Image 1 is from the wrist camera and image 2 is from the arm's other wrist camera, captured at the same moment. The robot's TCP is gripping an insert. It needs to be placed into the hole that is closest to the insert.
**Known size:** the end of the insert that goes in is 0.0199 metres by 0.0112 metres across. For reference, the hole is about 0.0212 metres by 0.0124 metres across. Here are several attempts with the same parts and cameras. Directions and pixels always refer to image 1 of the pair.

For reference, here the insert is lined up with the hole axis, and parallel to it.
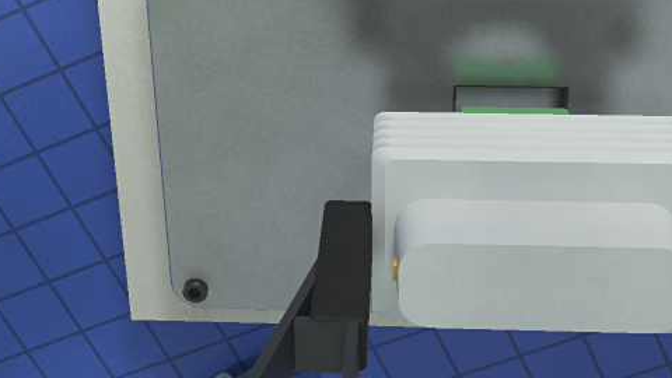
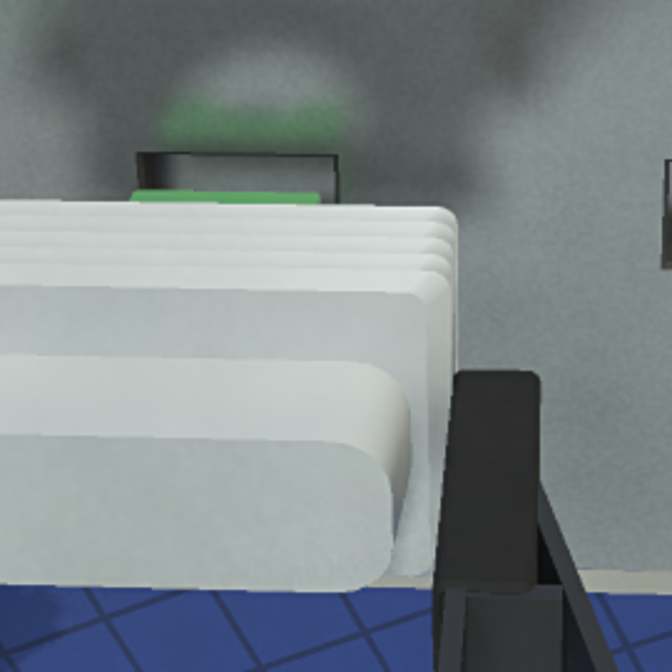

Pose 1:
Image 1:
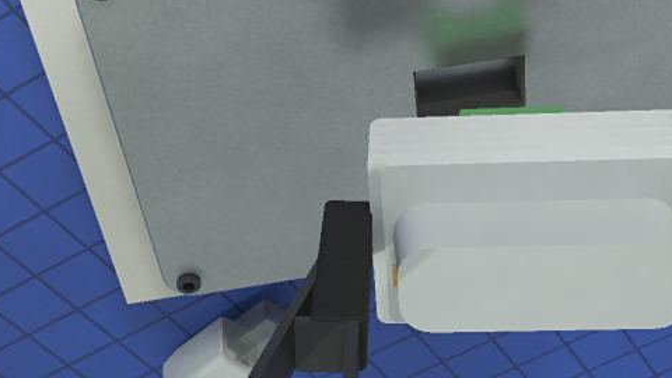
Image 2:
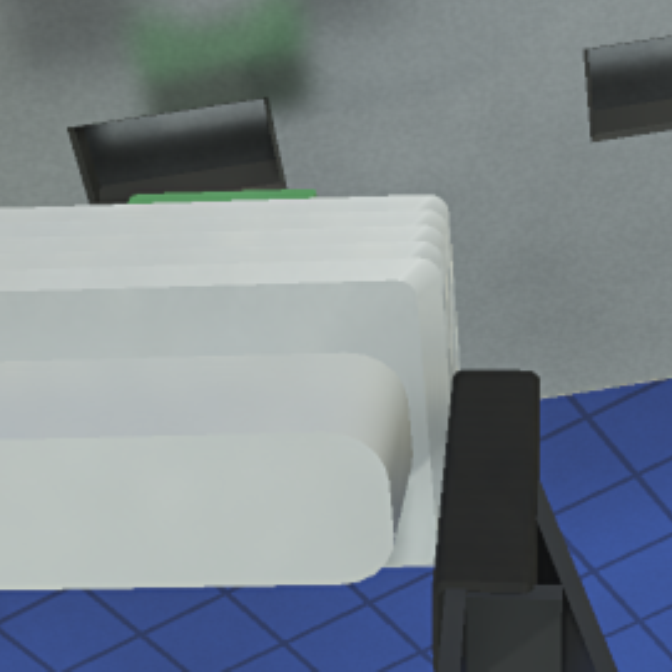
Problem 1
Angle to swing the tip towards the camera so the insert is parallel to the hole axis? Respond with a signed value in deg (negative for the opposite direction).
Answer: 15
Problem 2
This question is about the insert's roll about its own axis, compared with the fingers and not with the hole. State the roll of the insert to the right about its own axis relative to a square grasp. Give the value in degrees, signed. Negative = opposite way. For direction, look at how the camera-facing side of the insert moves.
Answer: -3
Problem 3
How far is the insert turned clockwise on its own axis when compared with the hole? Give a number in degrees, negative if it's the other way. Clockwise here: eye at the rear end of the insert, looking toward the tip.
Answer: 3
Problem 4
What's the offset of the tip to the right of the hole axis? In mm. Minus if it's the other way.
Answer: 5
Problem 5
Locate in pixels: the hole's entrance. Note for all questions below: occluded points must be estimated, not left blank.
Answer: (470, 89)
